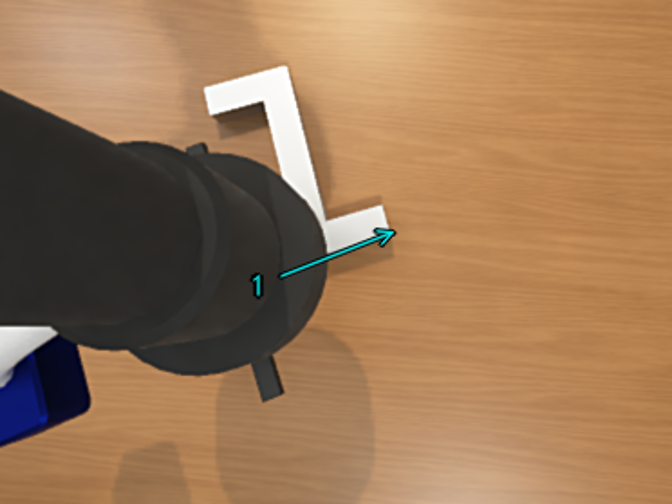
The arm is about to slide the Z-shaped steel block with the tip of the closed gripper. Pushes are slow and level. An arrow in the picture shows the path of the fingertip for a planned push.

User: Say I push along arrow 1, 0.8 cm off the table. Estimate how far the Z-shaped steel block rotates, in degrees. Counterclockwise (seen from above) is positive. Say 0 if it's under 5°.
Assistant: 34
